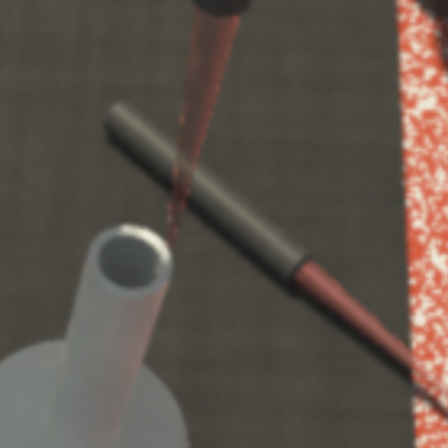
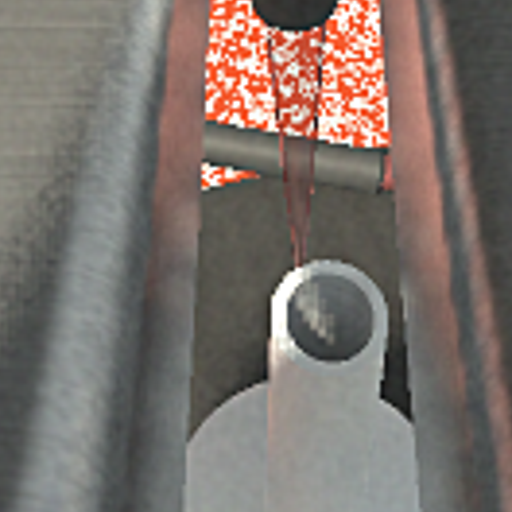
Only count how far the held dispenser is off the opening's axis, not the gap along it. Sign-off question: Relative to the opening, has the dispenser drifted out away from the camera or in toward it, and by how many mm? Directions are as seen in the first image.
Out away from the camera, 2.5 mm

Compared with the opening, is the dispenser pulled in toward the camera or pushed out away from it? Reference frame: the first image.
Pushed out

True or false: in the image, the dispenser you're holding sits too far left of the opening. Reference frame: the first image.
False

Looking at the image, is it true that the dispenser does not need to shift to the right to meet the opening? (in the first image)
Yes

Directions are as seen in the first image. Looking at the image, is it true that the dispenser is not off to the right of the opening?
No

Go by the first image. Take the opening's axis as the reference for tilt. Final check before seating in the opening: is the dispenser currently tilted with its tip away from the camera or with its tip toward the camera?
It is tilted with its tip 3° toward the camera.

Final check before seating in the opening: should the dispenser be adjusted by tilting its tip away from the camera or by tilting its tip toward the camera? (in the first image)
It should be adjusted by tilting its tip 3° away from the camera.

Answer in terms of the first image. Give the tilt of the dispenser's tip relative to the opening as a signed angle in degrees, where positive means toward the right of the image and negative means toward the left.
+4°

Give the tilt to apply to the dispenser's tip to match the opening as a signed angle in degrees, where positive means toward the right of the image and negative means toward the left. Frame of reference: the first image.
-4°

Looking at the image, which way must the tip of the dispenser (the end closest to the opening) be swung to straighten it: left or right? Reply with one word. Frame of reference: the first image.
left
